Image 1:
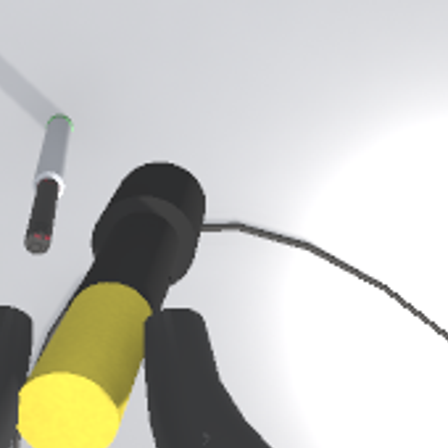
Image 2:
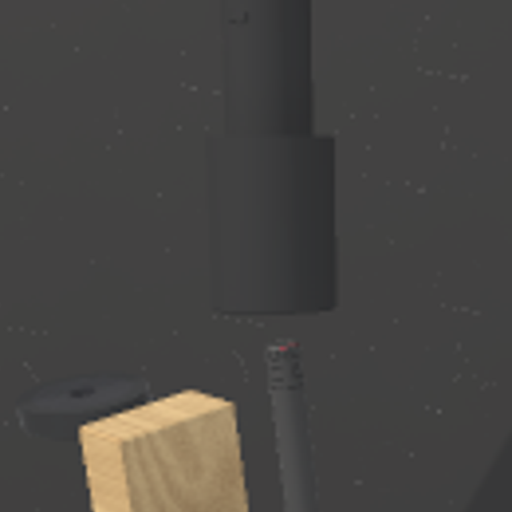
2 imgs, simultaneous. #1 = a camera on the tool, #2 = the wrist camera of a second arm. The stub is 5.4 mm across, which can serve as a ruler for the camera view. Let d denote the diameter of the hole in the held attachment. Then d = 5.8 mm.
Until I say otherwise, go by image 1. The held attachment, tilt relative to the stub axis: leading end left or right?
right
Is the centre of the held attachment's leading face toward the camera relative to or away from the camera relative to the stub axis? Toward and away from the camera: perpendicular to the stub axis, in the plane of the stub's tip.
toward
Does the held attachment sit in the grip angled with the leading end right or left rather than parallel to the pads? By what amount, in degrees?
right, 11°
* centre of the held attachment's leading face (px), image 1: [160, 205]
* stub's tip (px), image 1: [37, 243]
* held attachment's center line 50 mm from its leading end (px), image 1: [115, 309]
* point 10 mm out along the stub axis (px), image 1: [33, 260]
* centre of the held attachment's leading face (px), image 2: [274, 308]
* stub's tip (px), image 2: [282, 343]
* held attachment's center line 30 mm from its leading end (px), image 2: [267, 79]
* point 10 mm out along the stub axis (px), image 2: [274, 279]
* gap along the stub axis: 1.25 cm
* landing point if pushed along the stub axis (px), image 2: [285, 395]
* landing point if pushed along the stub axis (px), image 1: [156, 186]
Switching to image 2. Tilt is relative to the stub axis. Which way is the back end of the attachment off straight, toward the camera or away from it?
Away from the camera, by 9°.
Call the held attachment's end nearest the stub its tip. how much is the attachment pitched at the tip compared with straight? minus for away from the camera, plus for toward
+9°
